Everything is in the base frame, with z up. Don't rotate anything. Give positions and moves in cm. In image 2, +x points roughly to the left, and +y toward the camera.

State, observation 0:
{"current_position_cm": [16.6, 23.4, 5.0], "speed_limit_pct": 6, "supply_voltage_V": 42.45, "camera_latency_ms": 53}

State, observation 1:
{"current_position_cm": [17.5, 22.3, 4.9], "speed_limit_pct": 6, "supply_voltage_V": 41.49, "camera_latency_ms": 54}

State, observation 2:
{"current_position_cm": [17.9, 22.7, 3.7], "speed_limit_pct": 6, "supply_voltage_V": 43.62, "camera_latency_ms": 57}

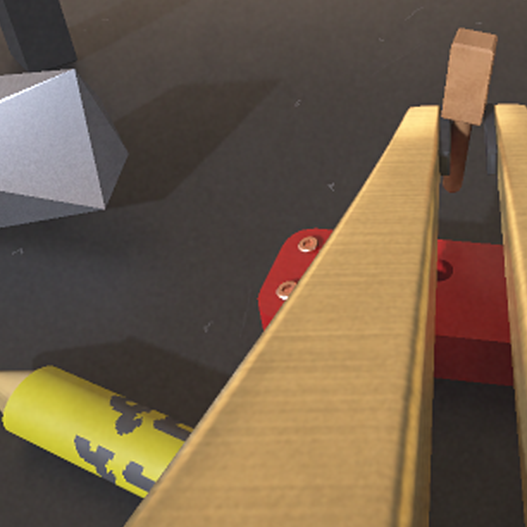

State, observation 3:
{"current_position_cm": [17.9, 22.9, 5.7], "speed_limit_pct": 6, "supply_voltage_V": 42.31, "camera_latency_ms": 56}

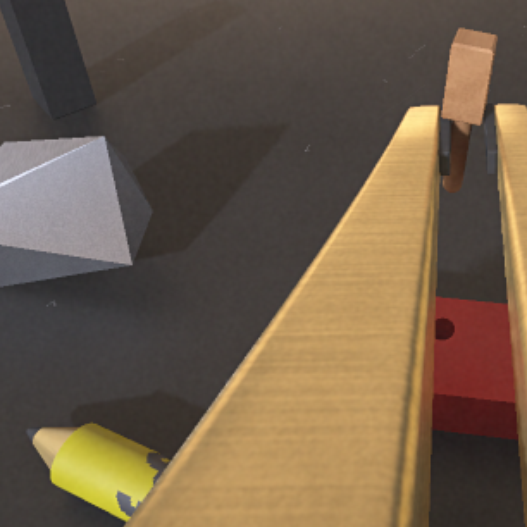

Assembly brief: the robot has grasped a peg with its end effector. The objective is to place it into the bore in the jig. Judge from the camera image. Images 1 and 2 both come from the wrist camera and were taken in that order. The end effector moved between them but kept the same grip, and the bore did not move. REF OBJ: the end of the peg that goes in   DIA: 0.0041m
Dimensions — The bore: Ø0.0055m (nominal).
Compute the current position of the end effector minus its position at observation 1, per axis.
[0.4, 0.6, 0.8]
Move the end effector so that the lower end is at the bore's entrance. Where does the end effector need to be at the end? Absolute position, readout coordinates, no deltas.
[18.0, 24.0, 2.8]
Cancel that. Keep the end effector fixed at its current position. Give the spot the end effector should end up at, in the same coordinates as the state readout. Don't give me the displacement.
[17.9, 22.9, 5.7]
